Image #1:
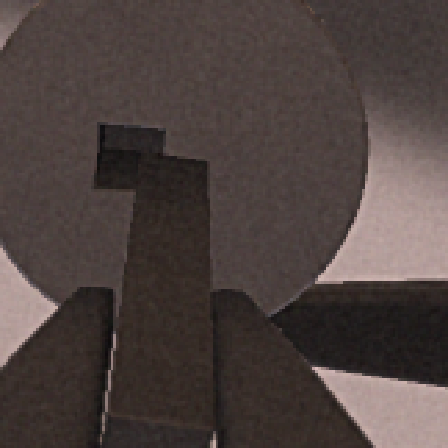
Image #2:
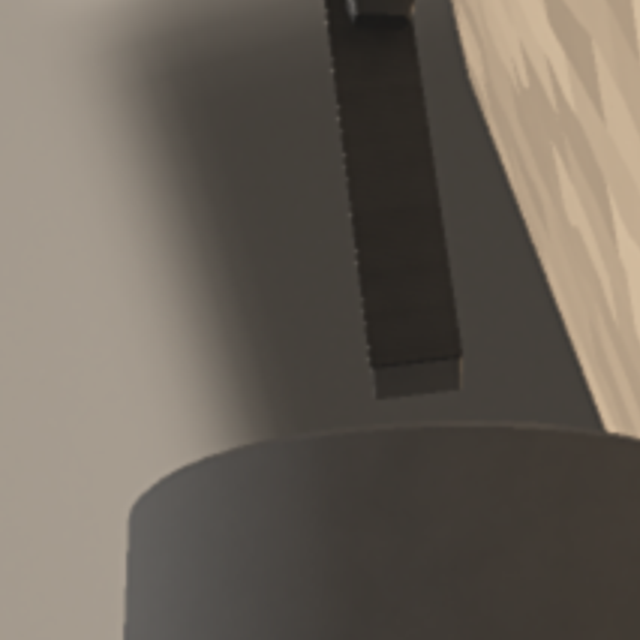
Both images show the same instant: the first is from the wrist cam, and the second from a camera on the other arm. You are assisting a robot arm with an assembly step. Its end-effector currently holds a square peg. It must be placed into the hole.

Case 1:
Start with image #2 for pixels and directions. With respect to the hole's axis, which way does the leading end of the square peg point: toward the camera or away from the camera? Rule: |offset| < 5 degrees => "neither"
neither
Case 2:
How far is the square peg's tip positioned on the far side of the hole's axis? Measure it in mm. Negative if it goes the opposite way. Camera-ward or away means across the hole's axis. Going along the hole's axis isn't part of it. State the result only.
-5.1
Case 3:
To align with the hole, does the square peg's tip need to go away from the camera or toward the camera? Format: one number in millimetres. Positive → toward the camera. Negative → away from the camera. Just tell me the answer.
-5.1
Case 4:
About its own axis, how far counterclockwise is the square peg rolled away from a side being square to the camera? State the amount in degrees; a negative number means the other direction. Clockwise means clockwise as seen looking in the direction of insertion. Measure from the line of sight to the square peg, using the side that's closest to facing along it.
2
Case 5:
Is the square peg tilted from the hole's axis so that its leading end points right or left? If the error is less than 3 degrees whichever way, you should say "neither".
Right
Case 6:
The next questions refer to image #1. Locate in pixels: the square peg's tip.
x=169, y=187
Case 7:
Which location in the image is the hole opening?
x=129, y=159
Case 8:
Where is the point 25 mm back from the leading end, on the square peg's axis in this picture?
x=164, y=278
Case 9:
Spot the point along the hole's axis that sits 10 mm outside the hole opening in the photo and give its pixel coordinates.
x=127, y=179
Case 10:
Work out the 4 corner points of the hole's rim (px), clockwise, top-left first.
x=99, y=124, x=165, y=129, x=159, y=194, x=94, y=188
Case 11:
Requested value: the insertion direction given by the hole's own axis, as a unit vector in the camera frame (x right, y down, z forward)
[0.01, -0.15, 0.99]
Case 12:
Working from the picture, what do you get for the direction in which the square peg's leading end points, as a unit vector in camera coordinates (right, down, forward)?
[0.02, -0.24, 0.97]
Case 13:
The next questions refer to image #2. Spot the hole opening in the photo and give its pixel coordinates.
x=416, y=533
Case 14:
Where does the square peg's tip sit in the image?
x=417, y=379
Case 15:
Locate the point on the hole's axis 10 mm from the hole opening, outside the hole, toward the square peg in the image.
x=413, y=426
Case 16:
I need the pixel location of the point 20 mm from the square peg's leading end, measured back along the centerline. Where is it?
x=390, y=179
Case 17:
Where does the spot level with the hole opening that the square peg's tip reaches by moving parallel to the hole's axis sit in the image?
x=421, y=518
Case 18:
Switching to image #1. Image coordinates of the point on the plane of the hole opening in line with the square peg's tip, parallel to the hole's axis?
x=170, y=161
